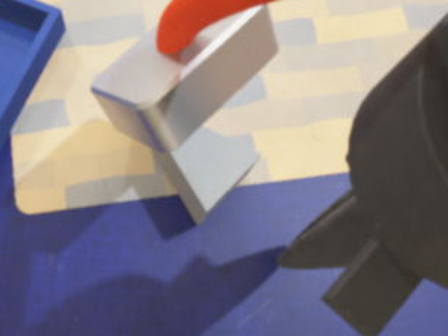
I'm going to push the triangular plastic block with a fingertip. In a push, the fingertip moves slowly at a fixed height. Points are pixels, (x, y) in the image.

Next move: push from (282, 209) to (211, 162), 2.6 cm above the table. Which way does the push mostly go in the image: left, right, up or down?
left

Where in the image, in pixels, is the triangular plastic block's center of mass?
(196, 162)

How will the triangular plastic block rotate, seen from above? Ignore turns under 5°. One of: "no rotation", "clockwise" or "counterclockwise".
no rotation
